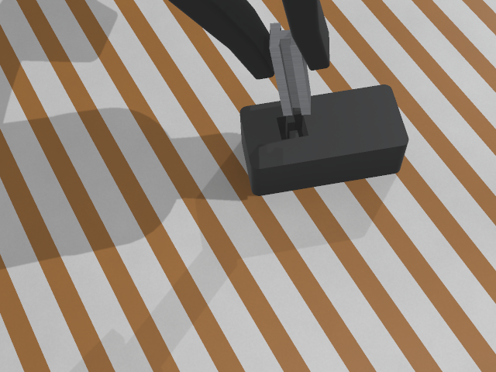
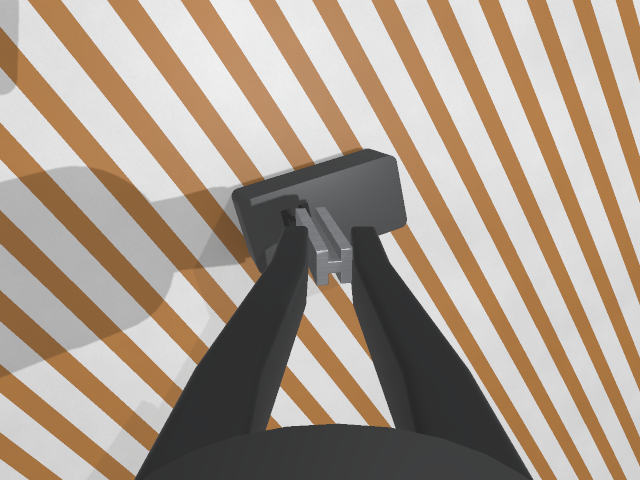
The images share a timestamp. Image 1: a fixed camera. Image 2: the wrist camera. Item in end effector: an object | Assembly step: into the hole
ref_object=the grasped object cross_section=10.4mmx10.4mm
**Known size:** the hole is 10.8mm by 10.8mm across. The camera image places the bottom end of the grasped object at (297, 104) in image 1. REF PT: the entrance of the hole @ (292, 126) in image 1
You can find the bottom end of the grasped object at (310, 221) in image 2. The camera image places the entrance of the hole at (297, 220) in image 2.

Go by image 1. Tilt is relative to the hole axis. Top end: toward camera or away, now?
toward

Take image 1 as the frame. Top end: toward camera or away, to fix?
away

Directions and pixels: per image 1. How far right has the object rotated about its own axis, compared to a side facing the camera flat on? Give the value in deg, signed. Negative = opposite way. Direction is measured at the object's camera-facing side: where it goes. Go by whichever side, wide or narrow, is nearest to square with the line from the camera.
-9.0

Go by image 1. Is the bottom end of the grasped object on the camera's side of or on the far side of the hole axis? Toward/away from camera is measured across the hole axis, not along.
Far side

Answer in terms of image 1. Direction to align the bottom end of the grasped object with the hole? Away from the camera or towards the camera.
Towards

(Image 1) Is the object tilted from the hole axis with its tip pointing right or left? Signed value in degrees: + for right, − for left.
7.3

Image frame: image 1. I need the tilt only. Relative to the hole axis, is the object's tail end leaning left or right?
Left

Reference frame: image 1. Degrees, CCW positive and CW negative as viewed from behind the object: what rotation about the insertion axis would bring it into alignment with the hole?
12.6°
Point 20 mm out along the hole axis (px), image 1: (293, 96)
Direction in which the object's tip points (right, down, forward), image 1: [0.16, 0.47, 0.87]
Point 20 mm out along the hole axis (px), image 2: (313, 235)
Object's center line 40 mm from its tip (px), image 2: (333, 264)
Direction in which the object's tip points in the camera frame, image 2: [-0.18, -0.33, 0.93]
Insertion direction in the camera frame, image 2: [-0.30, -0.29, 0.91]
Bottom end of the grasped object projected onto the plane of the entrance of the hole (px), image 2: (301, 213)
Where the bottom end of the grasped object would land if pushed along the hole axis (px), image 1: (296, 121)
